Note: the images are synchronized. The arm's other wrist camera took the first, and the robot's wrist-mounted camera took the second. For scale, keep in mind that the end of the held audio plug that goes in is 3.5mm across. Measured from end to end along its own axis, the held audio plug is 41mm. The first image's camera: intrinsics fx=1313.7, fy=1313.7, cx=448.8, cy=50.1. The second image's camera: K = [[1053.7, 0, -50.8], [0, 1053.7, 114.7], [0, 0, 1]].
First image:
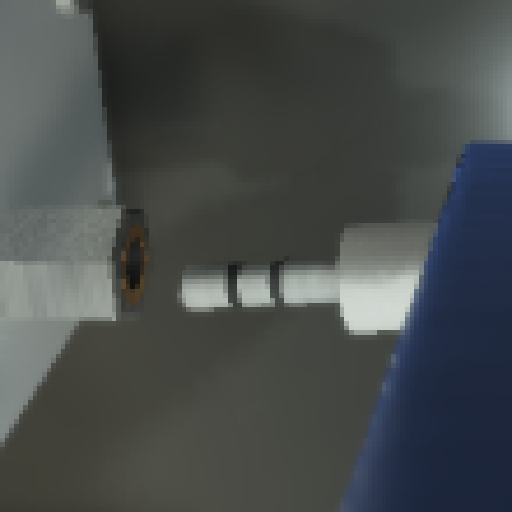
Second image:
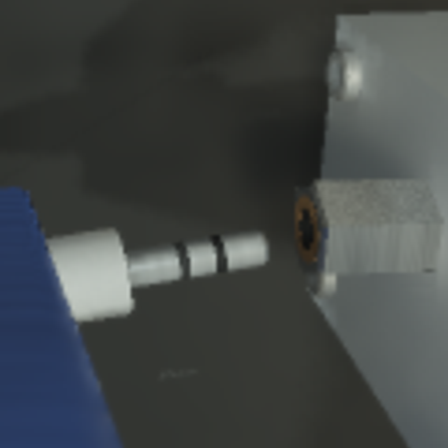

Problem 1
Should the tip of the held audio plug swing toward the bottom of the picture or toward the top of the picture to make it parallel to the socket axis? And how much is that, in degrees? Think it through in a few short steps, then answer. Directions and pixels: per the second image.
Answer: Tip at (264, 246)
10 mm back along its center line: (162, 263)
If it were straight, that would be at (160, 249)
The difference has a component of 14.0 px toward the bottom of the picture
At about 10.56 px/mm, that's 14.0 / 10.56 = 1.3 mm
Its tail end leans asin(1.3 / 10) = 7° that way, so its tip points toward the top of the picture
Answer: down, 7°
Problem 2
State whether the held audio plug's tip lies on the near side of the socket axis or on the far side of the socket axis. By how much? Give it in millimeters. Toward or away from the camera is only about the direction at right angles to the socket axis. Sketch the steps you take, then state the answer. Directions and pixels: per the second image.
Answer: The second image: tip at (264, 246), socket at (306, 229)
The first image: tip at (184, 287), socket at (134, 263)
Let g be the gap along the axis, d the offset away from the second image's camera, and s the offset downward in the second image
s ≈ 1.5 mm
In the second image it looks 3.9 mm out along the axis: 0.95 g + 0.32 d = 3.9
In the first image it looks 1.8 mm across the axis (down is positive): -0.86 d - 0.52 s = 1.8
Solving: g = 5.1 mm, d = -3.0 mm
Answer: near side, 3.0 mm
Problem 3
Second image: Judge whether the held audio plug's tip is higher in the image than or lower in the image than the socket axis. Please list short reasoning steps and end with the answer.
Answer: Tip at (264, 246), socket at (306, 229)
Gap along the axis ≈ 5.1 mm
Pushed straight in, it lands at (318, 244)
Its miss has a component of 15.7 px toward the bottom of the picture
Scale that way ≈ 10.37 px/mm
Offset = 15.7 / 10.37 = 1.5 mm
Answer: lower
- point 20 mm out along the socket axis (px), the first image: (373, 268)
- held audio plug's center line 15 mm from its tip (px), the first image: (365, 277)
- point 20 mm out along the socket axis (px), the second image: (104, 235)
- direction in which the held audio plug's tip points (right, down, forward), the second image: [0.99, -0.16, 0.02]
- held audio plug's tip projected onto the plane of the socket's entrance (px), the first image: (121, 286)
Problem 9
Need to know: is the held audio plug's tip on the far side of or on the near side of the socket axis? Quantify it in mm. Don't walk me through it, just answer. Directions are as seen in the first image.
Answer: near side, 2.8 mm
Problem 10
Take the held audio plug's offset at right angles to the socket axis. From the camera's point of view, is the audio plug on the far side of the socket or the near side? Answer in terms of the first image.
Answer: The near side
